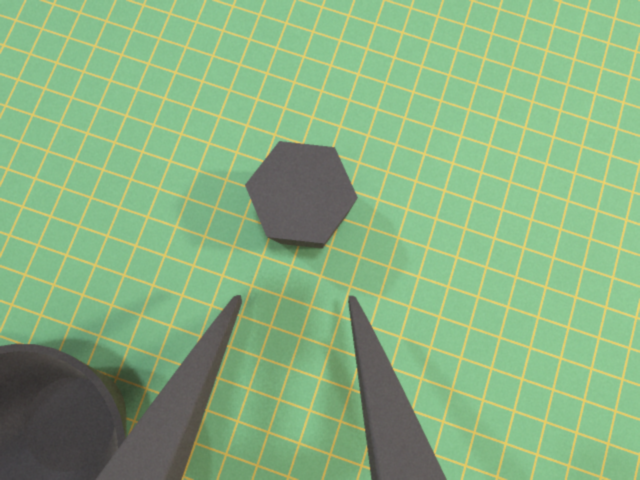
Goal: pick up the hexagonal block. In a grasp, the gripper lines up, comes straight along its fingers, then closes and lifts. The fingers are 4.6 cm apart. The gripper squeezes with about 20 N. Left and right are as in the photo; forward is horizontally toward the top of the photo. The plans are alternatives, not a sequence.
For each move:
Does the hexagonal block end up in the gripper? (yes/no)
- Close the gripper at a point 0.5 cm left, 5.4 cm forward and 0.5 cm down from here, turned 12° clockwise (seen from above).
no
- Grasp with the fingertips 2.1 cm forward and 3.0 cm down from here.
no
